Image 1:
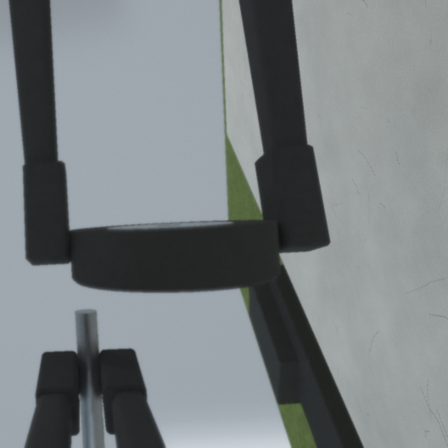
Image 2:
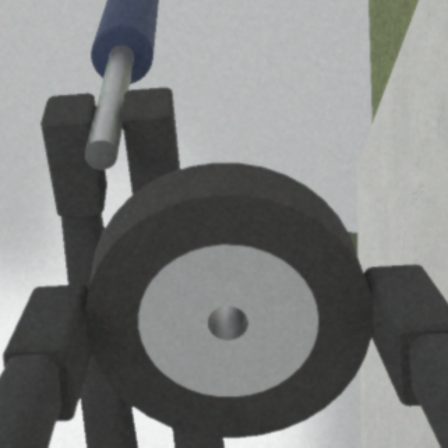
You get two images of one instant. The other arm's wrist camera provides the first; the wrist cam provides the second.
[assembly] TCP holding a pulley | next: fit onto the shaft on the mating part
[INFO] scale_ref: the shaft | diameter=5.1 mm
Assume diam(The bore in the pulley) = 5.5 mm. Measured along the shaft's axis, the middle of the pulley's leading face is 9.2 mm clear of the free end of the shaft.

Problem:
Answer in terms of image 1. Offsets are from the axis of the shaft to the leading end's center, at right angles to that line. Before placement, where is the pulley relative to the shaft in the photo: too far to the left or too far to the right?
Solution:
It's too far to the right.
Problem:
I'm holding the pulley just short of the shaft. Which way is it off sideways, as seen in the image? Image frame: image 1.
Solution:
Right.
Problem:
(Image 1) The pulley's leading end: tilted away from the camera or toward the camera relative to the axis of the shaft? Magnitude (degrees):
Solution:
0°
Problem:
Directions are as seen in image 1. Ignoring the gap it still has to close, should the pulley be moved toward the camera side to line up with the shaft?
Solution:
No
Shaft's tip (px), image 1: (85, 311)
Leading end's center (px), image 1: (171, 277)
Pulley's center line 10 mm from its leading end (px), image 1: (168, 226)
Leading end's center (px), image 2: (224, 279)
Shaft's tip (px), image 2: (101, 155)
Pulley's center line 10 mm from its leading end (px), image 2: (227, 322)
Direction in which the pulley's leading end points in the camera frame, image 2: [0.05, -0.30, 0.95]
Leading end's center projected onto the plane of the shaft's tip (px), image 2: (221, 245)
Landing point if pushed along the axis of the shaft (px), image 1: (174, 324)
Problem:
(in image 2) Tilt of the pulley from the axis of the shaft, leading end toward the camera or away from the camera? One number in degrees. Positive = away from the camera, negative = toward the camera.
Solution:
0
